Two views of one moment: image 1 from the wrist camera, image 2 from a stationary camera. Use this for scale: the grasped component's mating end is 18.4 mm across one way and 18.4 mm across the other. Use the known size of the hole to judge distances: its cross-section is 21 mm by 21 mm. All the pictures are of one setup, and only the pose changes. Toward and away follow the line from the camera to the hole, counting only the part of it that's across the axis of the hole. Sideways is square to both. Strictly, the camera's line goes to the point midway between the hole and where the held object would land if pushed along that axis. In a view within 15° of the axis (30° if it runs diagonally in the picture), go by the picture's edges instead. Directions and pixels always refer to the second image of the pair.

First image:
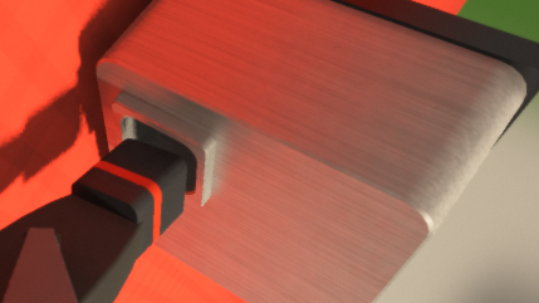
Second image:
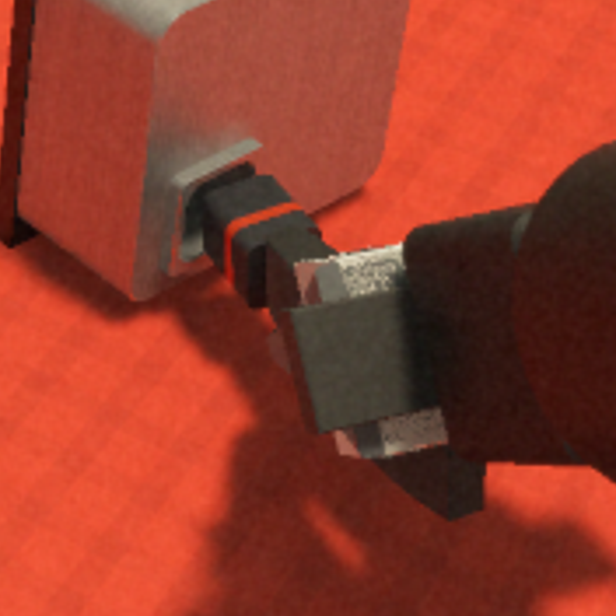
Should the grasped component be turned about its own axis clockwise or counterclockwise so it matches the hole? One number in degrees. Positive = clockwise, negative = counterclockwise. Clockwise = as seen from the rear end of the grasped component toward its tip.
8

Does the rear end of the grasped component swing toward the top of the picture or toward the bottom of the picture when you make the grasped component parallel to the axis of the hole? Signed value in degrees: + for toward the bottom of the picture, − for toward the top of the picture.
-12

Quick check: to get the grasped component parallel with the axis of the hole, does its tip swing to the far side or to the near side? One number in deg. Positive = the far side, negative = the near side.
-14

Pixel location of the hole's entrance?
(217, 211)

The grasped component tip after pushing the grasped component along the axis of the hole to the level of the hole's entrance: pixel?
(223, 203)

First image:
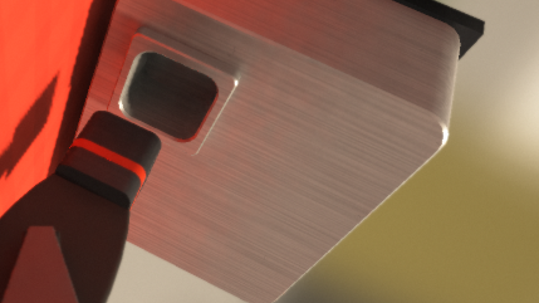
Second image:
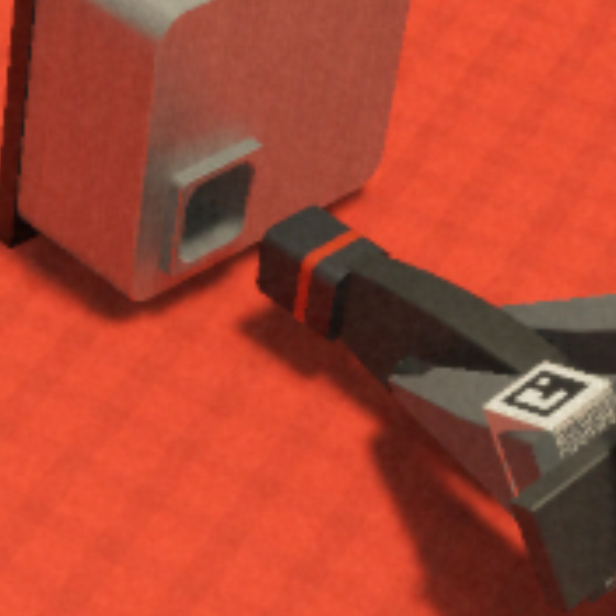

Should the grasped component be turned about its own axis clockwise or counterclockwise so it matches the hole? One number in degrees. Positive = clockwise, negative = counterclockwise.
1

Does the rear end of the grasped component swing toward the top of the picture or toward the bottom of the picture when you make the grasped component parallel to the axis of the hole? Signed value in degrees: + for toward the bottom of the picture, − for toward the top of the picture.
0

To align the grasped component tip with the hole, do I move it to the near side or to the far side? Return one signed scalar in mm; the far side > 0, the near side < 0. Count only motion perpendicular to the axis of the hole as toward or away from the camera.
-8.6

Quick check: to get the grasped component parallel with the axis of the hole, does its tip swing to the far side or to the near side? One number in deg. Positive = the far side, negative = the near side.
0

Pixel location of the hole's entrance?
(217, 211)

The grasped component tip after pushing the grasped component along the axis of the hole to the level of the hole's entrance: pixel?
(239, 215)

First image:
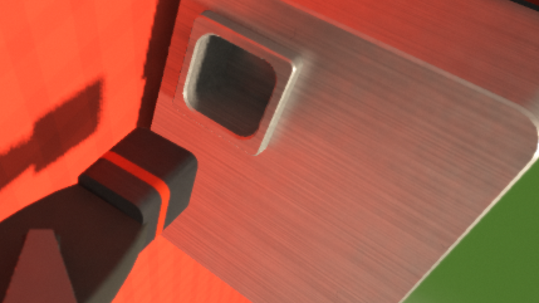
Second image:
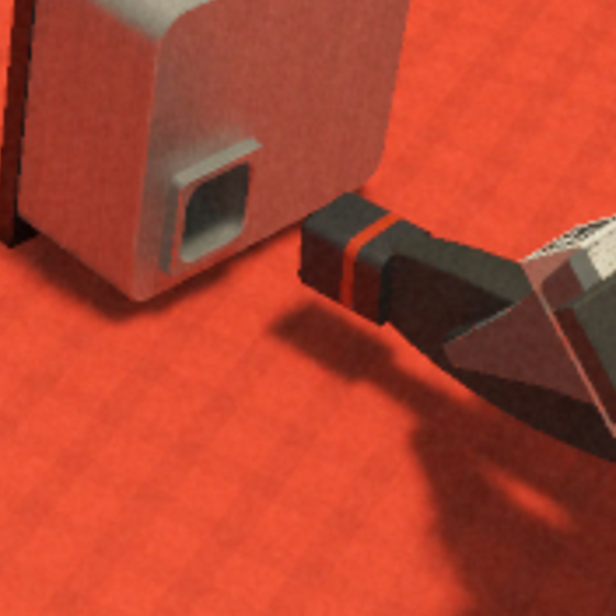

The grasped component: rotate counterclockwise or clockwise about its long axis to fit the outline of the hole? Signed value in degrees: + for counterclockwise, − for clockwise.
-2

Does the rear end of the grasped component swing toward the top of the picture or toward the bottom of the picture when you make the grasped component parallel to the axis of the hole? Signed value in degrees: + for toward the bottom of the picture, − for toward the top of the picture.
5

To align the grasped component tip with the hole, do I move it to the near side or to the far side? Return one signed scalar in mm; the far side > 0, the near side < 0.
-9.6

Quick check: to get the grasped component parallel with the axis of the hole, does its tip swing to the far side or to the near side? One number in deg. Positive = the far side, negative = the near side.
0

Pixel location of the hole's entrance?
(217, 211)

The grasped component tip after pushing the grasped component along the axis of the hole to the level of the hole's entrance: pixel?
(257, 191)
